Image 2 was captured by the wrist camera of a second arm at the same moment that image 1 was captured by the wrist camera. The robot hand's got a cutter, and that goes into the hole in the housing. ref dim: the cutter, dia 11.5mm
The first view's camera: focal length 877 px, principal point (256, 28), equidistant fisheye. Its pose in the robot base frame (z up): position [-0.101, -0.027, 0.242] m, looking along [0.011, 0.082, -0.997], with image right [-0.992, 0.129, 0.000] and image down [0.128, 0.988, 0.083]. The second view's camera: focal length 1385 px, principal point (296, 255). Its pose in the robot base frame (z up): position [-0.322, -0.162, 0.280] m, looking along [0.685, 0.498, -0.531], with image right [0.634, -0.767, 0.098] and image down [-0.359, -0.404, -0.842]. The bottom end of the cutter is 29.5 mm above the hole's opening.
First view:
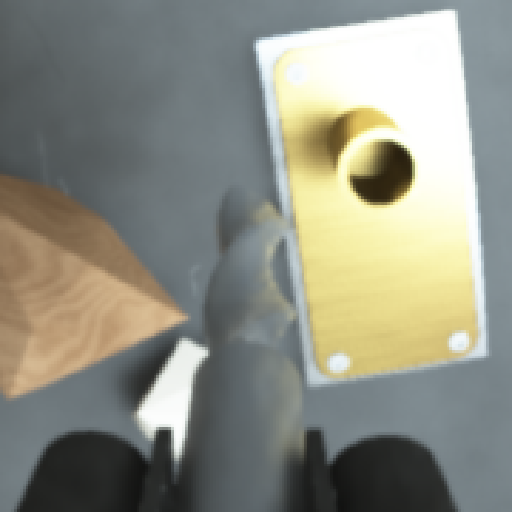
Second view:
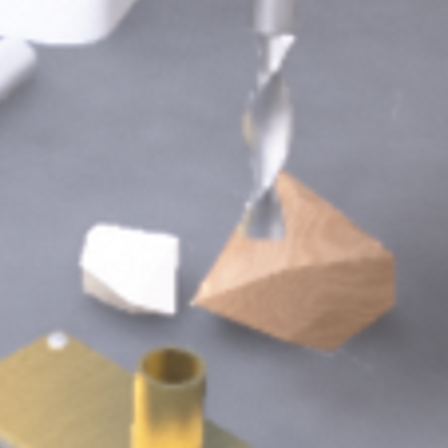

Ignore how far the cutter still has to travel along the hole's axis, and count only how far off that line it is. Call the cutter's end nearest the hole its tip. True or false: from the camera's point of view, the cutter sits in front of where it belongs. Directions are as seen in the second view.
False

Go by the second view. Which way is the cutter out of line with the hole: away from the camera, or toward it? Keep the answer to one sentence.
It is out of line away from the camera.

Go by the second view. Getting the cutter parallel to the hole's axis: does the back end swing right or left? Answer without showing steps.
Right

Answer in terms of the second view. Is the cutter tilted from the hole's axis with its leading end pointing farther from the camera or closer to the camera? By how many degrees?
4° closer

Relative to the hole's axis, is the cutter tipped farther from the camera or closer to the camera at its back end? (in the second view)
Farther
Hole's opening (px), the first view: (382, 172)
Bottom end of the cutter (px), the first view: (254, 210)
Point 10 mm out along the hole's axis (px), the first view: (389, 185)
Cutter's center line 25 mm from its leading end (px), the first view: (251, 276)
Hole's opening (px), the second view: (172, 366)
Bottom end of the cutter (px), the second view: (261, 235)
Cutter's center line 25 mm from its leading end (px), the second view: (266, 141)
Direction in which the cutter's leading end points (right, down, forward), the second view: [-0.06, 0.88, 0.48]
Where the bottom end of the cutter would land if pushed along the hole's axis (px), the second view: (251, 334)
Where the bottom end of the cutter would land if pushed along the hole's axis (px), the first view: (255, 167)

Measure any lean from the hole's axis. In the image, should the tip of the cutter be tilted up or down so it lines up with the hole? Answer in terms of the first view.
down

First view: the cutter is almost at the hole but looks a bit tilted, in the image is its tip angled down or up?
its tip is angled up.
